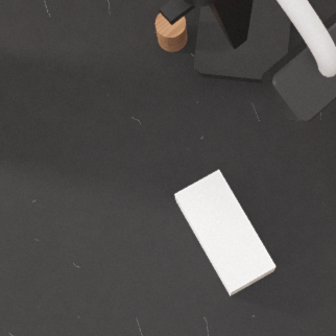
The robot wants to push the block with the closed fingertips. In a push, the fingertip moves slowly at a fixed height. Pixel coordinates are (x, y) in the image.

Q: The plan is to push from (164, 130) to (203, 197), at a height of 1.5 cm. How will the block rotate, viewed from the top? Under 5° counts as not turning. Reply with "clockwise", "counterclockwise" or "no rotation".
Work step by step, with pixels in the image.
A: In the image, it goes mostly down.
The center of mass is at (224, 233).
The push's line passes through the center of mass.
Pushing down, through the center of mass, slides it with almost no turn.
Answer: no rotation
